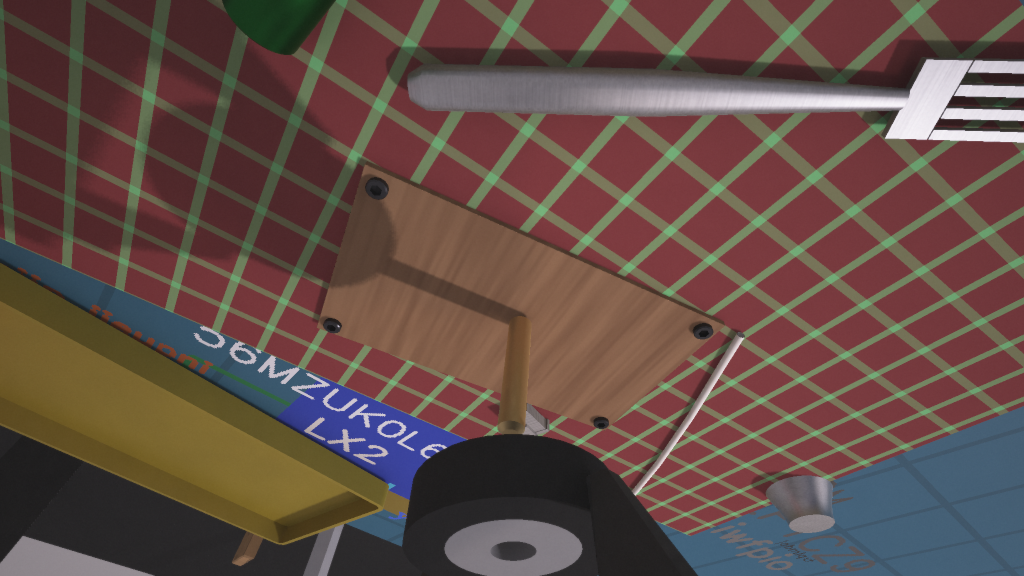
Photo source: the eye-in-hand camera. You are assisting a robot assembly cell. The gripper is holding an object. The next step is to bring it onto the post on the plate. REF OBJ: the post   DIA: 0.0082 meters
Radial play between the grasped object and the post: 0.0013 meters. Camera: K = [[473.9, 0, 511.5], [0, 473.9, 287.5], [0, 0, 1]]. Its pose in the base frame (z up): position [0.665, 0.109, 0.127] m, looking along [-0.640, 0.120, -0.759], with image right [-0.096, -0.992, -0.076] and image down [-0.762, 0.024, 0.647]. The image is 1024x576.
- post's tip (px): (510, 433)
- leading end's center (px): (513, 489)
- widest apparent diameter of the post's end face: 16 px
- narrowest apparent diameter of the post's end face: 9 px
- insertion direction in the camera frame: [0.08, -0.65, 0.76]
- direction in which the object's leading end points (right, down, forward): [0.00, -0.63, 0.77]
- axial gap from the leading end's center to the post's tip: 18 mm
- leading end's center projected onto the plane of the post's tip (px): (517, 429)
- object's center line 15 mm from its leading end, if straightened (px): (508, 551)
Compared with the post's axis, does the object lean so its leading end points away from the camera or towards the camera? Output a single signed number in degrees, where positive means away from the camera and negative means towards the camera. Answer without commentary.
1
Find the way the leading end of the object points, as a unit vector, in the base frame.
[-0.01, 0.08, -1.00]
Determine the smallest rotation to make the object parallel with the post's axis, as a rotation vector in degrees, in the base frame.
[-4, -1, 0]
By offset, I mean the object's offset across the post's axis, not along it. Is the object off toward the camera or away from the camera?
toward the camera
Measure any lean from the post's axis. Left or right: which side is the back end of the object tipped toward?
Right
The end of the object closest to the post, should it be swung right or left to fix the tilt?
It should be swung right.
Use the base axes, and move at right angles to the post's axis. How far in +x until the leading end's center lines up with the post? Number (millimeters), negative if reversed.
-3
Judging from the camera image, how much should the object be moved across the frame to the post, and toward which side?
2 mm toward the left
